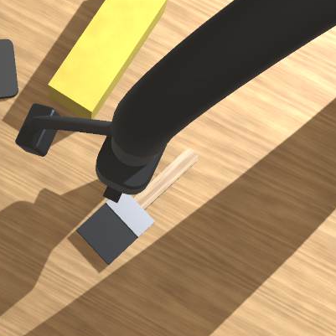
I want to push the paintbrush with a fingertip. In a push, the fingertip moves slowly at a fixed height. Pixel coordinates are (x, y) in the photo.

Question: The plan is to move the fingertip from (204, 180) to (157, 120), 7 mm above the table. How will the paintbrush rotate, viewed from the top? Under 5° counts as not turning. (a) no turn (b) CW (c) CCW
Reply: c
